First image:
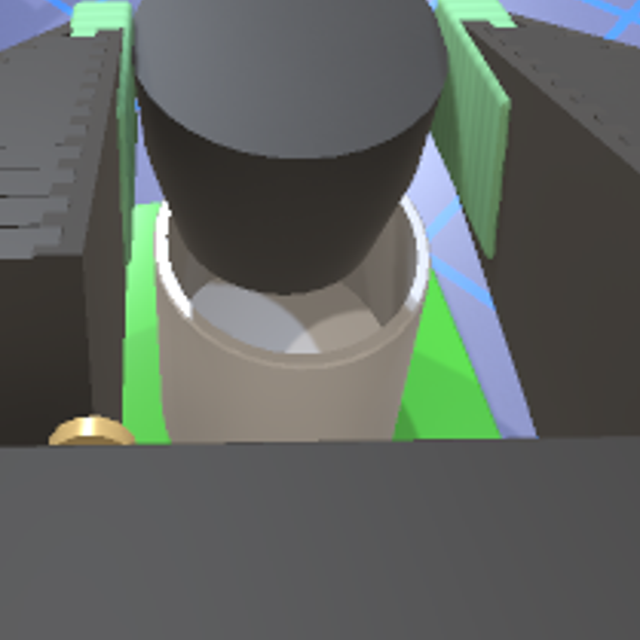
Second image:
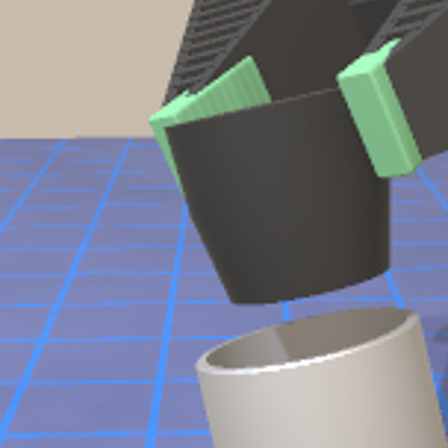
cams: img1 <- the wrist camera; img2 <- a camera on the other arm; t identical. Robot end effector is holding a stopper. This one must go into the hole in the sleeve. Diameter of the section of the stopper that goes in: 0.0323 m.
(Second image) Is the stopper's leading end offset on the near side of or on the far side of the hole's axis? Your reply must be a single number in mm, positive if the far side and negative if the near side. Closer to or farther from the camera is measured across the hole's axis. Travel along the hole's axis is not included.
-0.9
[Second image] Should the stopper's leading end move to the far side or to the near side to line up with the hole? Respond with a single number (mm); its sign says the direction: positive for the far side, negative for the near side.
0.9
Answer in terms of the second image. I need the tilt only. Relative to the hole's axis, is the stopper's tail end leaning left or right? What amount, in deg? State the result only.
0 degrees
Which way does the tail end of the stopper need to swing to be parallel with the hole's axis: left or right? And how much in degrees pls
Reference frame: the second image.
0 degrees
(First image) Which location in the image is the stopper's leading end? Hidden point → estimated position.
[275, 204]
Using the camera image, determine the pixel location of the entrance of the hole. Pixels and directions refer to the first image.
[290, 238]
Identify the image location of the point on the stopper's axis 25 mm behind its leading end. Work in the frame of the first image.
[285, 63]
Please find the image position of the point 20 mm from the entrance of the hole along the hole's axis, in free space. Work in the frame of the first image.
[299, 137]
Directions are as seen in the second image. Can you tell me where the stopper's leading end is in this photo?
[310, 283]
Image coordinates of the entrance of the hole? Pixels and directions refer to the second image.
[306, 337]
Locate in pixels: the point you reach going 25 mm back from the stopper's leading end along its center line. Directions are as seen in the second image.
[275, 129]
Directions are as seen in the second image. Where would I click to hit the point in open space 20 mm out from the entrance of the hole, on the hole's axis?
[278, 215]
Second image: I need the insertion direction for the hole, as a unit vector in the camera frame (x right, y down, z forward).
[0.22, 0.97, 0.05]
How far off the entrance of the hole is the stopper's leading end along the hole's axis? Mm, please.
8.4 mm
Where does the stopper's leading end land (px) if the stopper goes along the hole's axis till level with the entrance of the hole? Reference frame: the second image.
[321, 334]
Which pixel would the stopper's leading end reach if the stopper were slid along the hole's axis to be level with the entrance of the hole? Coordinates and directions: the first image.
[272, 244]
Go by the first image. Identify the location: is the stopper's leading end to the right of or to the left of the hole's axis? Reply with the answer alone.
Left
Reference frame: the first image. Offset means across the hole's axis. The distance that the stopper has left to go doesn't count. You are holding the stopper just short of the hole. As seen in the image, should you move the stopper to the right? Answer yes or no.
Yes
